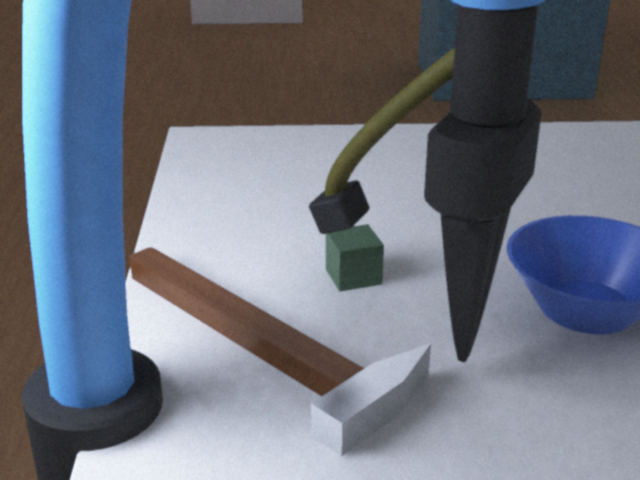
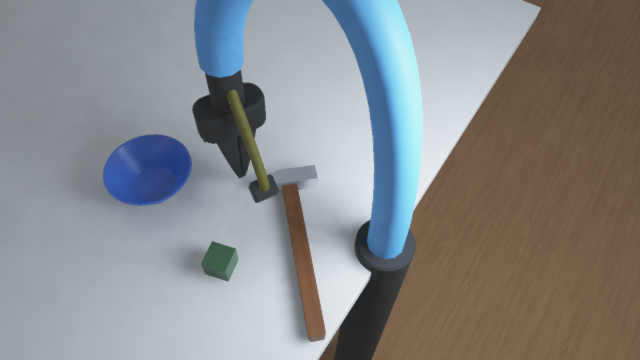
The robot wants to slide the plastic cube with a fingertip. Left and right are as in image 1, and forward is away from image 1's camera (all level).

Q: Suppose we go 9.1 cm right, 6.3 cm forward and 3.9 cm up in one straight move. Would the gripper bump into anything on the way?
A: Yes
